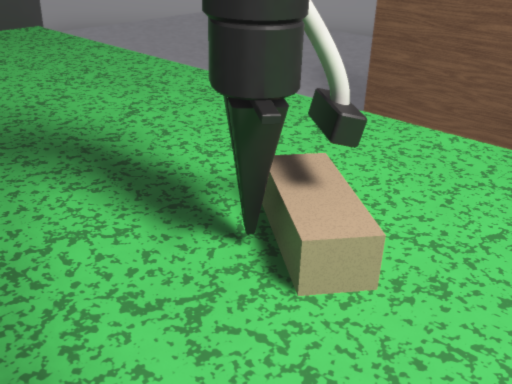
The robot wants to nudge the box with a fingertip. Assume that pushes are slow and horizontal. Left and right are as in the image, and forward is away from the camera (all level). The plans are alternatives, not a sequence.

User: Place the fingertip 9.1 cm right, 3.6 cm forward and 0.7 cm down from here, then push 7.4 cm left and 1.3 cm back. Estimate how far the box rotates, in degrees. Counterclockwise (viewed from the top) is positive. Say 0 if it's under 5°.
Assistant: 38

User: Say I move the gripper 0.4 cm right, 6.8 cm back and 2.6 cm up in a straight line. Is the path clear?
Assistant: Yes.

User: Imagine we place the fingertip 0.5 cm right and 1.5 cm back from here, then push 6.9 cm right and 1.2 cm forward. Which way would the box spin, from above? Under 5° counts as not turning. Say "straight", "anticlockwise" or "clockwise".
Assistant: anticlockwise

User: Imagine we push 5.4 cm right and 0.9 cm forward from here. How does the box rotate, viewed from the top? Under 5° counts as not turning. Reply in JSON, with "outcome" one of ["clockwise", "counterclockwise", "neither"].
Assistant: {"outcome": "neither"}

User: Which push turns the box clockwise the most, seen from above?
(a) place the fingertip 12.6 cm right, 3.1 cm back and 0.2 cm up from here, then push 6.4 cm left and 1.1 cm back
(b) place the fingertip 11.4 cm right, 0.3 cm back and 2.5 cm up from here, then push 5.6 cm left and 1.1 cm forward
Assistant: (a)

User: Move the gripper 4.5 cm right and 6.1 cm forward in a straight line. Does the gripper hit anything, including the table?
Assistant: Yes

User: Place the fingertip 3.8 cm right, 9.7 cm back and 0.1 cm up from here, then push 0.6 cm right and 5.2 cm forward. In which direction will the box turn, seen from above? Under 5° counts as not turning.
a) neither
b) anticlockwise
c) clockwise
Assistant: a

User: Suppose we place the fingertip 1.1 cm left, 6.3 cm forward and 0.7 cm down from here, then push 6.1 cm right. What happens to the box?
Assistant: It slides, and turns clockwise by about 25° (seen from above).

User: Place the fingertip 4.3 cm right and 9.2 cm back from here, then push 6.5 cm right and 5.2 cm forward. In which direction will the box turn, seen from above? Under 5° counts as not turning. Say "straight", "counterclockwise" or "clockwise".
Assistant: counterclockwise

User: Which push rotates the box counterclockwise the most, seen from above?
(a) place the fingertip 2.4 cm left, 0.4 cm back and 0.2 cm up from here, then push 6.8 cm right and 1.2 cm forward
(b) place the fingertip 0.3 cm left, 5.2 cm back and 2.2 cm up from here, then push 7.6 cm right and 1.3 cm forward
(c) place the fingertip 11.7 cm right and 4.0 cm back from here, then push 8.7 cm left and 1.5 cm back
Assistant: (b)

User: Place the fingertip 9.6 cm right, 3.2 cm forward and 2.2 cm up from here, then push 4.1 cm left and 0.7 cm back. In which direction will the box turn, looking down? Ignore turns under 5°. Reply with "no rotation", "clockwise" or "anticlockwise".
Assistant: anticlockwise
